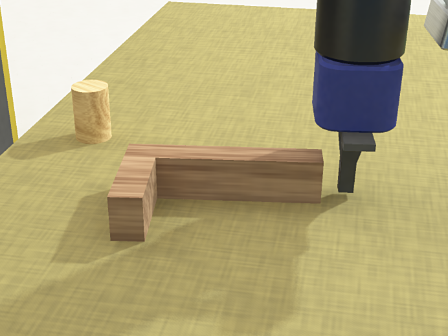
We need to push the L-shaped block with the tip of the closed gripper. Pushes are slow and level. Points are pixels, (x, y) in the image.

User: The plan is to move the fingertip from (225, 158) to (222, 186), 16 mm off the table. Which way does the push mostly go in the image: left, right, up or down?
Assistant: down

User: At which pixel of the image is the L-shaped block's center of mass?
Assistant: (198, 180)

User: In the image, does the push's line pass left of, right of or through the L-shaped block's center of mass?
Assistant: Right of it

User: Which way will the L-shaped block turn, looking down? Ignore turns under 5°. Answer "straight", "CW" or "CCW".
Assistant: CW
